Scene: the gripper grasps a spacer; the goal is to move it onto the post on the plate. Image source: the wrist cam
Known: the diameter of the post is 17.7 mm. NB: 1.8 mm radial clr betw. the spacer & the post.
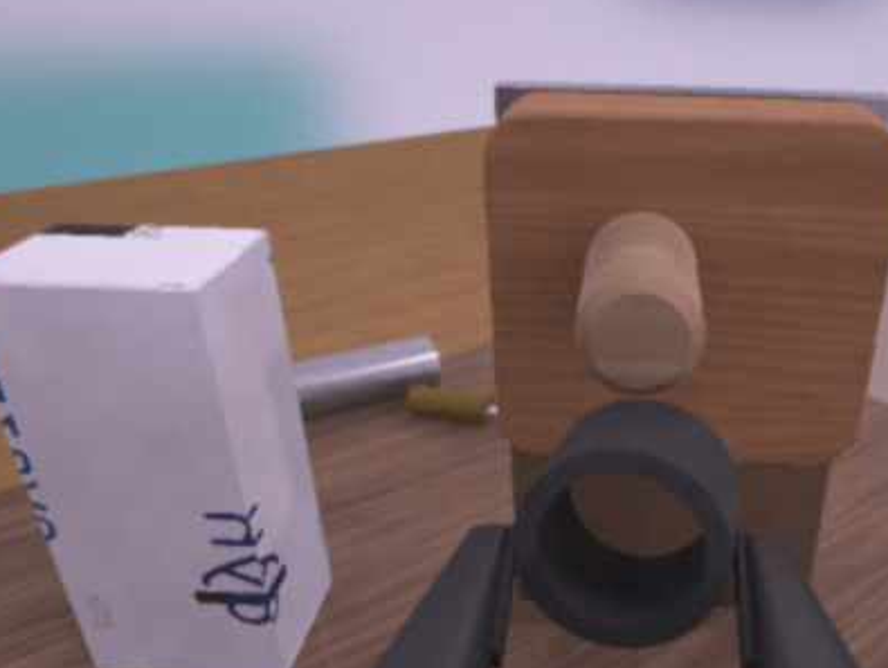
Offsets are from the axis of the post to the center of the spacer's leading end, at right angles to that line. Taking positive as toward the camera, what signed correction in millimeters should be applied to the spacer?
+21 mm

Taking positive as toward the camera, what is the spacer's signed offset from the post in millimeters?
-21 mm

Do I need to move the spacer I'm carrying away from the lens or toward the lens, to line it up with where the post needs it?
I need to move it toward the lens.

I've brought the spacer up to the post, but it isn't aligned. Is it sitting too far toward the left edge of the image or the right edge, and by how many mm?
The right edge, 1 mm

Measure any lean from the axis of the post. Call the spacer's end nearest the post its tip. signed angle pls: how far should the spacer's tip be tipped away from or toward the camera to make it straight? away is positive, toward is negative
-9.1°

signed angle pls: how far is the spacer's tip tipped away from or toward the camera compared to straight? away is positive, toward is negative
+9.1°

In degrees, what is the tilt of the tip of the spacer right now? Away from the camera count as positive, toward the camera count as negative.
+9.1°

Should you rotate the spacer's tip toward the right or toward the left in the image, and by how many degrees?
Toward the left, 7.8°

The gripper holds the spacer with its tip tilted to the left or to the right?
The tip is tilted to the right.
